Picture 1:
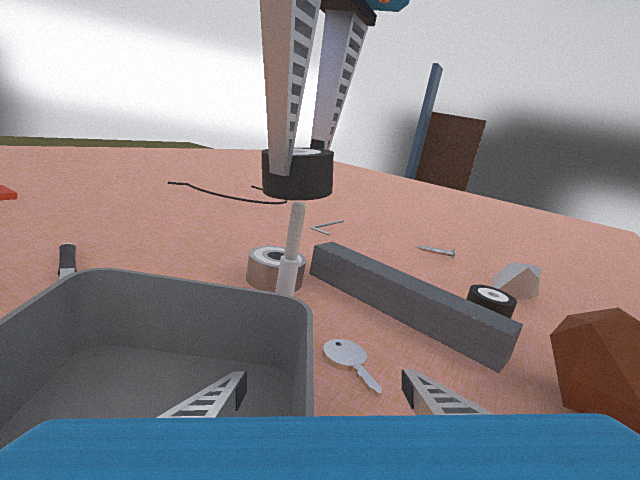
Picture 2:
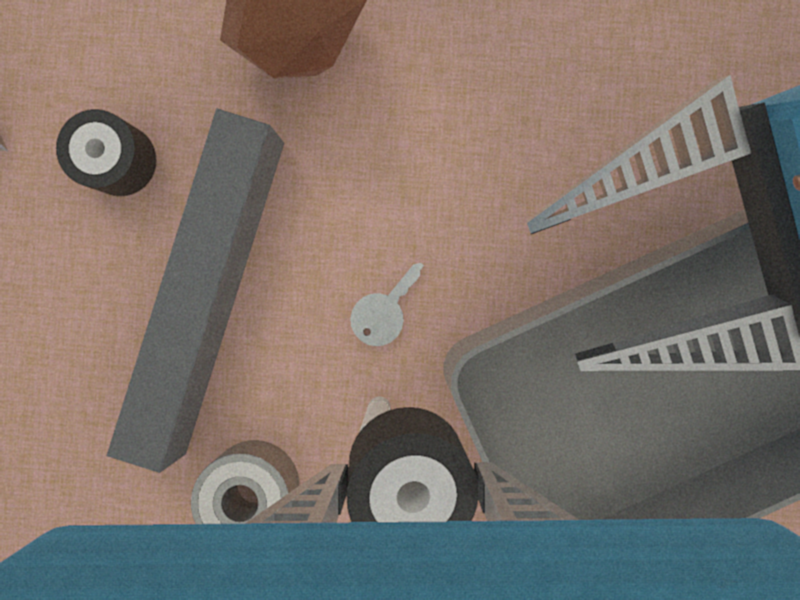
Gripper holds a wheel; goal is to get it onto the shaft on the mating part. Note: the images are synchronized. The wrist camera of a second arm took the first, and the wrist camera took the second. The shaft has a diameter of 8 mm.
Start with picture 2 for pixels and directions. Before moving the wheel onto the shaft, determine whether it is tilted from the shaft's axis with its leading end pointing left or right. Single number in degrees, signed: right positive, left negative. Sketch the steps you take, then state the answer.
Leading end at (406, 461)
20 mm back along its center line: (413, 496)
If it were straight, that would be at (406, 486)
The difference has a component of 8.2 px right
At about 3.77 px/mm, that's 8.2 / 3.77 = 2.2 mm
Its tail end leans asin(2.2 / 20) = 6° that way, so its leading end points left
Answer: -6
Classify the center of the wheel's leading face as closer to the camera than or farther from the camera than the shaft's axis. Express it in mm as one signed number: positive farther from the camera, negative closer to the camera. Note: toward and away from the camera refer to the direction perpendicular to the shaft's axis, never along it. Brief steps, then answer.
Picture 2: leading end at (406, 461), shaft at (365, 465)
Picture 1: leading end at (297, 192), shaft at (299, 202)
Let g be the gap along the axis, d the offset away from picture 2's camera, and s the offset to the right in picture 2
s ≈ 12.7 mm
In picture 2 it looks -4.0 mm out along the axis: 0.33 g + 0.94 d - 0.11 s = -4.0
In picture 1 it looks 5.0 mm out along the axis: 0.98 g + 0.12 d - 0.19 s = 5.0
Solving: g = 8.3 mm, d = -5.7 mm
Answer: -5.7
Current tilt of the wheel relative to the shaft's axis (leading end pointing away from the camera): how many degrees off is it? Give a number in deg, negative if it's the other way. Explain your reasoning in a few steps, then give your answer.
Leading end at (406, 461)
20 mm back along its center line: (413, 496)
If it were straight, that would be at (406, 486)
The difference has a component of 8.9 px farther from the camera
At about 3.77 px/mm, that's 8.9 / 3.77 = 2.4 mm
Its tail end leans asin(2.4 / 20) = 7° that way, so its leading end points closer to the camera
Answer: -7
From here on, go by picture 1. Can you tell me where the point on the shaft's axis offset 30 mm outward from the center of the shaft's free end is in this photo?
(308, 147)
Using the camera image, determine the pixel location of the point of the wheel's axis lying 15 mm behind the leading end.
(297, 162)
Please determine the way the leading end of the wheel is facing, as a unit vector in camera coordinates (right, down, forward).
[-0.02, 0.94, 0.34]
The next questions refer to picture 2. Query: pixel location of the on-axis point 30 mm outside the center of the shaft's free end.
(355, 504)
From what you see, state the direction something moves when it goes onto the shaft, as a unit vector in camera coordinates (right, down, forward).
[0.00, 0.00, 1.00]
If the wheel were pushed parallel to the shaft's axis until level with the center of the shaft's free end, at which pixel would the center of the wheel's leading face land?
(406, 452)
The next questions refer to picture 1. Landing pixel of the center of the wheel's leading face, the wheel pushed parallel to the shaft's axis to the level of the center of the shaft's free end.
(295, 208)
